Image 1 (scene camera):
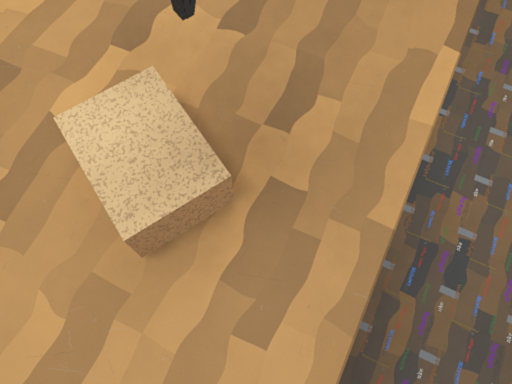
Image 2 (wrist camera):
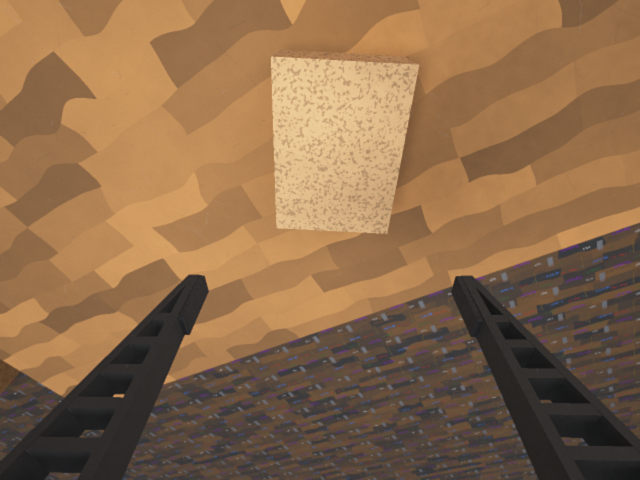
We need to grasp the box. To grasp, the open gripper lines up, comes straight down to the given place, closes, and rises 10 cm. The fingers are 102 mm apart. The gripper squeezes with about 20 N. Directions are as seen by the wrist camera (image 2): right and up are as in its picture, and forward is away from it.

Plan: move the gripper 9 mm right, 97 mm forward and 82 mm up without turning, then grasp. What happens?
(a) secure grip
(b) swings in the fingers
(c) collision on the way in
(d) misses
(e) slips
a

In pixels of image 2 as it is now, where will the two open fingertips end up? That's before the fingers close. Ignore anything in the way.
(265, 149) and (410, 148)

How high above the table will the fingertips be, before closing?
26 mm

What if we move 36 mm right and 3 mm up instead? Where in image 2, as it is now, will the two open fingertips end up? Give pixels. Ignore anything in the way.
(292, 276) and (539, 277)

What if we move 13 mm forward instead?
(217, 279) and (440, 279)

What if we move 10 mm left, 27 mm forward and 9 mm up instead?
(205, 258) and (410, 258)

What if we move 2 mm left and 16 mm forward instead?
(213, 278) and (433, 279)

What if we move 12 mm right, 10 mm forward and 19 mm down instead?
(242, 321) and (471, 323)

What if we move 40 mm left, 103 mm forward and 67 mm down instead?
(200, 356) and (340, 357)

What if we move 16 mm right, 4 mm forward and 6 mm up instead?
(247, 268) and (487, 269)
